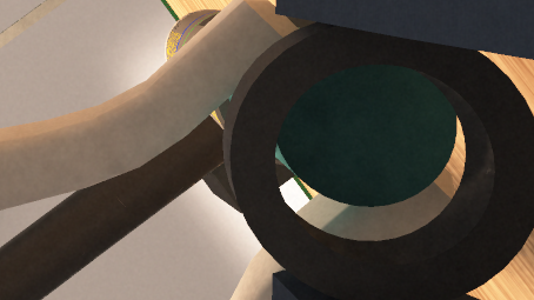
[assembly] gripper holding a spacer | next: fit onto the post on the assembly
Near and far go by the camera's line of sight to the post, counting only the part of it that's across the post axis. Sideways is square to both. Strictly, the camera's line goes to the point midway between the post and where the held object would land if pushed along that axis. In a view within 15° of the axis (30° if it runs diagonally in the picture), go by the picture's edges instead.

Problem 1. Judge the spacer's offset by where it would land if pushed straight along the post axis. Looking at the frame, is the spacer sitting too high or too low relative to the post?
Too low
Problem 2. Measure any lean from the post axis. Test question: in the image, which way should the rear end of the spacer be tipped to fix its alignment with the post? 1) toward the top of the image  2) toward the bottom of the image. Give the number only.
1
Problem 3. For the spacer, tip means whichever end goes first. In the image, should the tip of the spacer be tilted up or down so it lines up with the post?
down
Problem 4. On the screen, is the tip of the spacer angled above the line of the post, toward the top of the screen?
Yes
